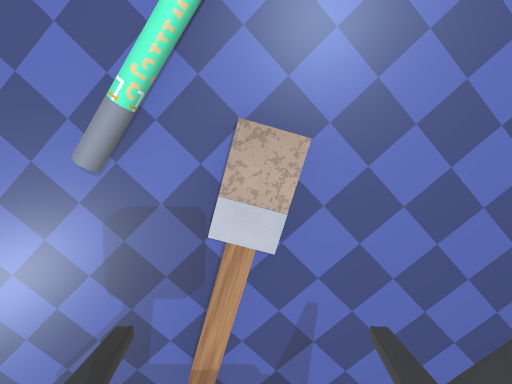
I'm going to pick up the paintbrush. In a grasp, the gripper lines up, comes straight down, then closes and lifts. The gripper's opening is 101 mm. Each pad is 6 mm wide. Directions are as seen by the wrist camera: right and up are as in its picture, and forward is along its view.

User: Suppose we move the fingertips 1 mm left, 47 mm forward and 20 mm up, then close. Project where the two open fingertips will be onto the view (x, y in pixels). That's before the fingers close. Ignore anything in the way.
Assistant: (166, 259) and (337, 260)

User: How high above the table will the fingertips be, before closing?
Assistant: 16 mm

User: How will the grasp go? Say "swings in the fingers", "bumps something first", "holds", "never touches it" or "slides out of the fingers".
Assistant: never touches it

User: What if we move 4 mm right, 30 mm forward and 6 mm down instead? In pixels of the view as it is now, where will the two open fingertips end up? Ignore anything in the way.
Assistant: (165, 314) and (355, 314)

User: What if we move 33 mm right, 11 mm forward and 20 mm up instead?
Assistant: (214, 276) and (430, 277)
